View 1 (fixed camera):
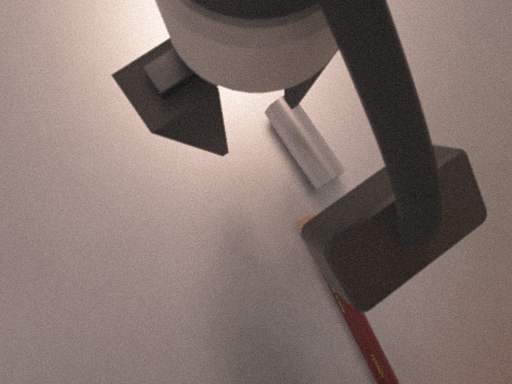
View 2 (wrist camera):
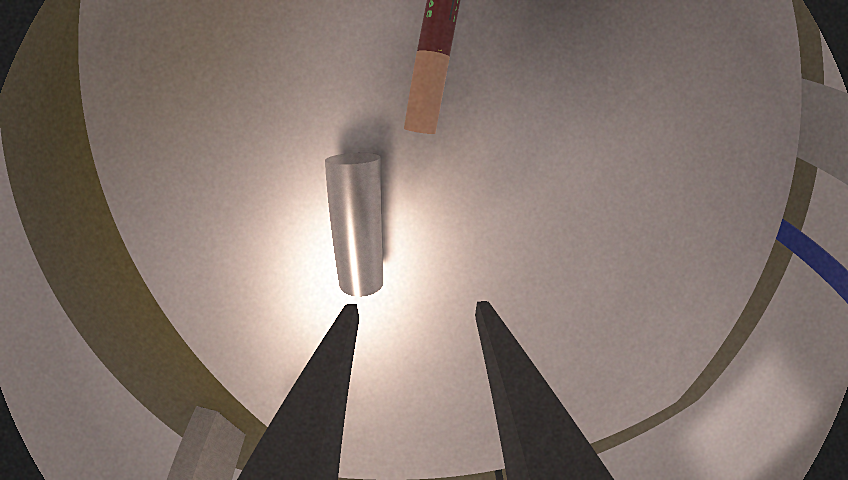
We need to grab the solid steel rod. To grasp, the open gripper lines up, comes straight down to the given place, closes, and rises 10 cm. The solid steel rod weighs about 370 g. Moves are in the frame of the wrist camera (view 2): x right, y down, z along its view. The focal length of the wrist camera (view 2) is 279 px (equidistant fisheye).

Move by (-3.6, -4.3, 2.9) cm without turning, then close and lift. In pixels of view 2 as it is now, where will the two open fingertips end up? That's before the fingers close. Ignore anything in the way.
(309, 221) and (402, 218)

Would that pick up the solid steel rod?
Yes.

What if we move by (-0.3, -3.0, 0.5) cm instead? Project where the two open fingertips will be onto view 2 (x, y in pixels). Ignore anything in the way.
(354, 245) and (469, 243)

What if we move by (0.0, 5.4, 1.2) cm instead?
(369, 397) and (467, 394)

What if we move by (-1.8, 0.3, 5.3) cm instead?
(351, 293) and (433, 292)

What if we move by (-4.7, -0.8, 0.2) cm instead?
(270, 288) and (374, 290)
